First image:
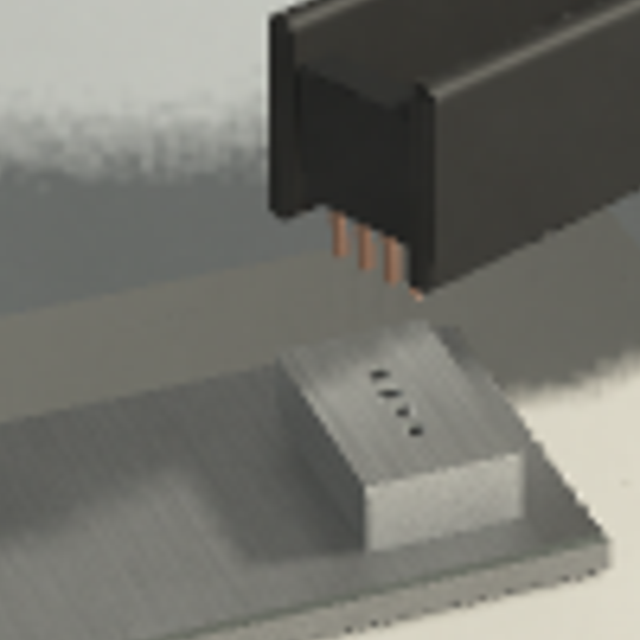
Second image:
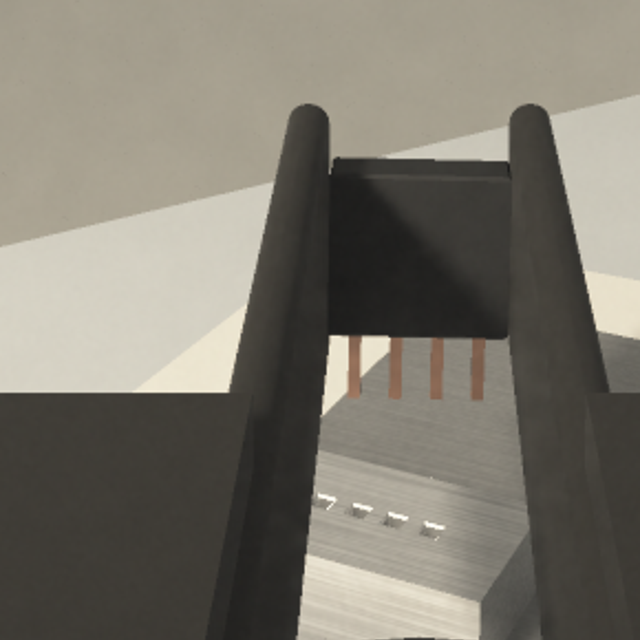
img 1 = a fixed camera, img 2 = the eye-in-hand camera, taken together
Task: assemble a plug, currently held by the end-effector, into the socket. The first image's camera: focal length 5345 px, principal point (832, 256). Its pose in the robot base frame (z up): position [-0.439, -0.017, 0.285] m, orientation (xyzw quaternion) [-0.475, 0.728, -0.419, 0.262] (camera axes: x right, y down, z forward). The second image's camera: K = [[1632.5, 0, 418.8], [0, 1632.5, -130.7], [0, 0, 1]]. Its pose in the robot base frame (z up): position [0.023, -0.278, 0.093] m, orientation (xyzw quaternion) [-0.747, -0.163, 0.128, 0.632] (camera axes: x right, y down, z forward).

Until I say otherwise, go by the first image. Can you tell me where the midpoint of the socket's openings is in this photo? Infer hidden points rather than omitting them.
(395, 401)

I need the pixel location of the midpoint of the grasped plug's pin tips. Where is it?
(378, 274)

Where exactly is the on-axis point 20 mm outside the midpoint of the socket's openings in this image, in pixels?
(390, 219)

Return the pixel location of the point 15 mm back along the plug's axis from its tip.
(372, 135)

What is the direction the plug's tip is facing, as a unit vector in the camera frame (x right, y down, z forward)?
[-0.01, 0.86, 0.51]

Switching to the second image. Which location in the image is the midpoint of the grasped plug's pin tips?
(415, 396)

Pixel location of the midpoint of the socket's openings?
(375, 515)

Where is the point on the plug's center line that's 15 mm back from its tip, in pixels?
(419, 229)

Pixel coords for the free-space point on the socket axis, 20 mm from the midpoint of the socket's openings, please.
(378, 300)

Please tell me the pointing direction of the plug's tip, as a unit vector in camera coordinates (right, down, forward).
[-0.02, 0.99, 0.16]

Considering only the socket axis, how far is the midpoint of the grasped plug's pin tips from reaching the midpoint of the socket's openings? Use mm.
12.0 mm

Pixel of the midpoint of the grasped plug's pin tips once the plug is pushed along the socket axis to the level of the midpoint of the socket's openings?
(413, 525)

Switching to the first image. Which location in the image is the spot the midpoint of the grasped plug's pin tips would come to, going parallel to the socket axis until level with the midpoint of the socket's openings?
(382, 382)

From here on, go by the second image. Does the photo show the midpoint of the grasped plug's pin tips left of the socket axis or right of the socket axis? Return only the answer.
Right

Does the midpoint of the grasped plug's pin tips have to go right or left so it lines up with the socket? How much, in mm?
3.3 mm left

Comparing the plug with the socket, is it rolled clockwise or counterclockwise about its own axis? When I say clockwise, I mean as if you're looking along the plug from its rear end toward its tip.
Counterclockwise

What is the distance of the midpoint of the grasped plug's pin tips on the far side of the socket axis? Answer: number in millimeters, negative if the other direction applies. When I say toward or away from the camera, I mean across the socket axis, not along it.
-1.5
